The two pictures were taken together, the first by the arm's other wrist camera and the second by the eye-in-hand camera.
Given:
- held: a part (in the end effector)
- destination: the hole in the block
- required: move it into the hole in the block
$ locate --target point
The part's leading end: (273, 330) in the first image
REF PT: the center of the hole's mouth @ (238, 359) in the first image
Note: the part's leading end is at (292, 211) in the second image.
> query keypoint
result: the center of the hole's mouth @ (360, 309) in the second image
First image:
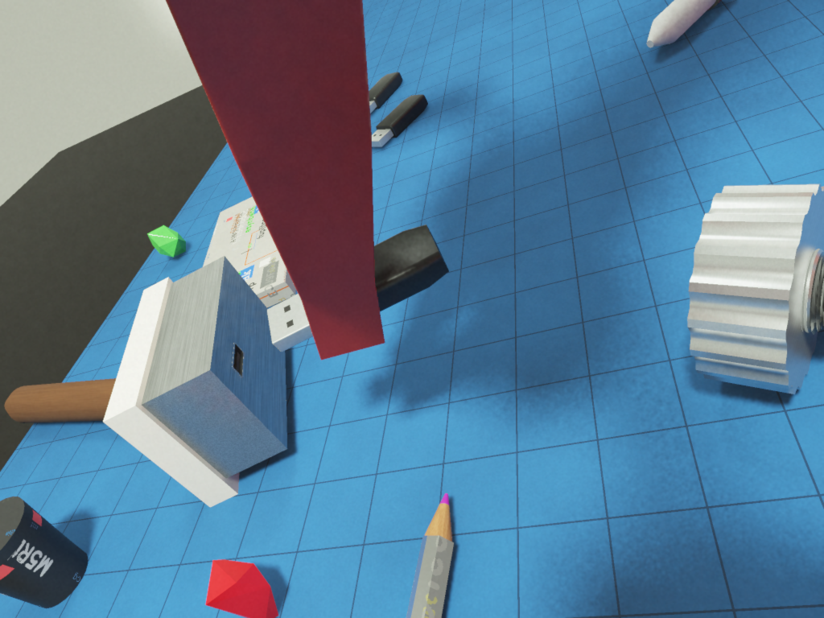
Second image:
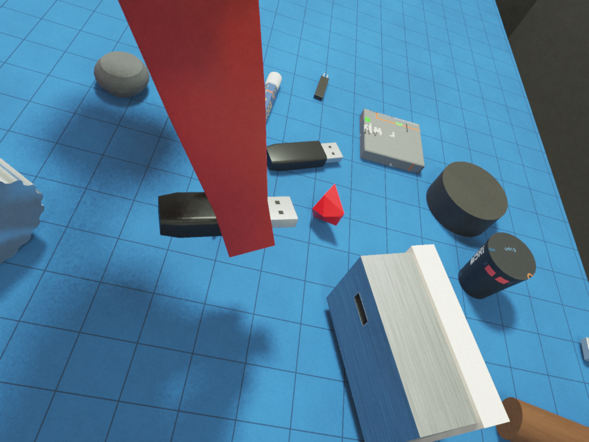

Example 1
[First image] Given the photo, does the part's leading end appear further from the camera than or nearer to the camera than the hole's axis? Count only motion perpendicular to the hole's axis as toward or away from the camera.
nearer
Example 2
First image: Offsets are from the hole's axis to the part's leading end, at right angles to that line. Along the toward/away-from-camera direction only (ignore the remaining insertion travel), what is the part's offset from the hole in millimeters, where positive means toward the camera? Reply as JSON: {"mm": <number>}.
{"mm": 40}
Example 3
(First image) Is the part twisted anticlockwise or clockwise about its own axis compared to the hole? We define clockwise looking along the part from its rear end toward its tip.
anticlockwise
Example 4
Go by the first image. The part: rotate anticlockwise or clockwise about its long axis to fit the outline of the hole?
clockwise
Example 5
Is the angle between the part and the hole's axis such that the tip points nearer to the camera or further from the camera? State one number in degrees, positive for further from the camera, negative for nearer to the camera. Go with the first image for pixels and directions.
0.0
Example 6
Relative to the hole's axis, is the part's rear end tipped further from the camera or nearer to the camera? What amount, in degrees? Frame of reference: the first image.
0.0 degrees
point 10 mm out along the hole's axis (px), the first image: (265, 346)
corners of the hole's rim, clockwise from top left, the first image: (235, 343), (243, 352), (241, 376), (233, 367)
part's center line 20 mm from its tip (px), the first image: (342, 295)
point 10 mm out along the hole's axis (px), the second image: (338, 311)
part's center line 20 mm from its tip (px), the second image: (239, 213)
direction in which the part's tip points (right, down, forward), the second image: [0.93, -0.03, 0.36]
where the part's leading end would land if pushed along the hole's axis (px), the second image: (361, 209)
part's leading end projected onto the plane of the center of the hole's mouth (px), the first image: (178, 379)
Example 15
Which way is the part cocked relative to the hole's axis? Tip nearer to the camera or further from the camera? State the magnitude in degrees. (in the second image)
0.0 degrees
